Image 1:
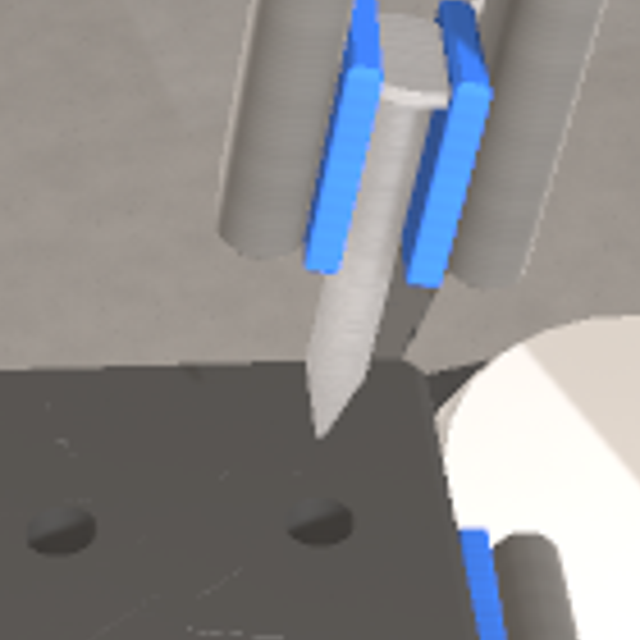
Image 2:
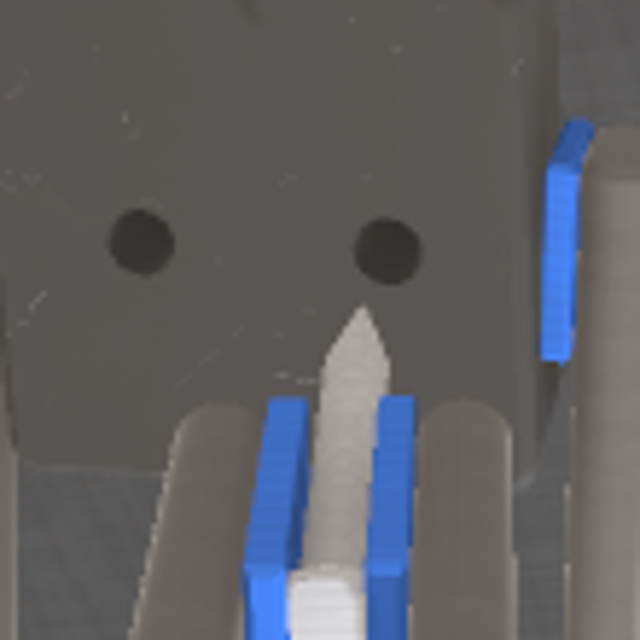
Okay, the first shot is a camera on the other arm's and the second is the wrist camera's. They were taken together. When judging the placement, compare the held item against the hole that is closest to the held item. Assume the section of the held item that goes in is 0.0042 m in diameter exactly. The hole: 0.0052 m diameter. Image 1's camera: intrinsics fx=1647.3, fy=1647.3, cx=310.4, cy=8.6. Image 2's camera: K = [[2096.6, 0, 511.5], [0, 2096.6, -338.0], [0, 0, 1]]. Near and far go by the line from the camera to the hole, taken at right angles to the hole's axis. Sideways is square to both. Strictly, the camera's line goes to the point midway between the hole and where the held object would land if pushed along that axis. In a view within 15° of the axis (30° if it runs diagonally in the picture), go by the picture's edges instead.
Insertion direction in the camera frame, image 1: [-0.01, 0.92, 0.40]
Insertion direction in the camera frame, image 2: [0.16, -0.19, 0.97]
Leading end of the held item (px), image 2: (362, 310)
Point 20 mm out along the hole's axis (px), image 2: (319, 400)
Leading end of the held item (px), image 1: (320, 434)
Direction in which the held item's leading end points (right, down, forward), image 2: [-0.01, -0.28, 0.96]
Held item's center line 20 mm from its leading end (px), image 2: (343, 506)
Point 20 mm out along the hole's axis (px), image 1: (321, 287)
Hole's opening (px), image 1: (319, 521)
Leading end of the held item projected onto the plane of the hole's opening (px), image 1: (319, 524)
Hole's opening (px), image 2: (387, 251)
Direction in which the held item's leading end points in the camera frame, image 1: [-0.17, 0.86, 0.47]
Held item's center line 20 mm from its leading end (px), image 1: (374, 205)
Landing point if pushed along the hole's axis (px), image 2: (387, 255)

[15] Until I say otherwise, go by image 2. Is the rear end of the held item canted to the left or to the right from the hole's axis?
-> Right

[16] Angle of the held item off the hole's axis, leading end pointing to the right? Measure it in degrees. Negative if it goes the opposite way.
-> -11
